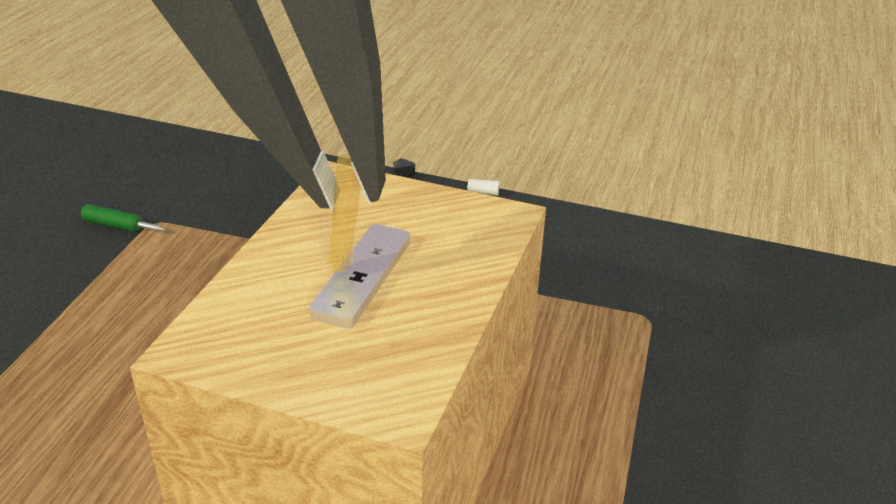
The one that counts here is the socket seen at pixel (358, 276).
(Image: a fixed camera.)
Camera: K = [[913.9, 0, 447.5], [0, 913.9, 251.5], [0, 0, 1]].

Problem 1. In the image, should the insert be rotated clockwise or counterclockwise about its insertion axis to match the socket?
clockwise

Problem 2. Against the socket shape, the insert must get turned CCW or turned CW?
CW

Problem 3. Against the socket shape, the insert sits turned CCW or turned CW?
CCW

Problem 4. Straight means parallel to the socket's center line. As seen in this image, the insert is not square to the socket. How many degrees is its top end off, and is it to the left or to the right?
7 degrees, to the right

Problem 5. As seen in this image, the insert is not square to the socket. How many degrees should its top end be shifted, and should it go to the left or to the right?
7 degrees, to the left

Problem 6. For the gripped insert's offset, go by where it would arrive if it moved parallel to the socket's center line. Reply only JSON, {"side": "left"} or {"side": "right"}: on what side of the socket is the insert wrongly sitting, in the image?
{"side": "left"}

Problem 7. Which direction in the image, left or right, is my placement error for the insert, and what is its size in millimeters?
Left, 9 mm

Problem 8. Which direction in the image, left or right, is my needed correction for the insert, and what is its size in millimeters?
Right, 9 mm

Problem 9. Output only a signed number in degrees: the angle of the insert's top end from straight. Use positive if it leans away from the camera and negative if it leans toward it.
-3

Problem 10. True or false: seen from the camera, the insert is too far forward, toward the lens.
False

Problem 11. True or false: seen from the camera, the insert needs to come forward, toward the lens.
True

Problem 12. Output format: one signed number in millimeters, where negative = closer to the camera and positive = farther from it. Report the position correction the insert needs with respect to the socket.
-4
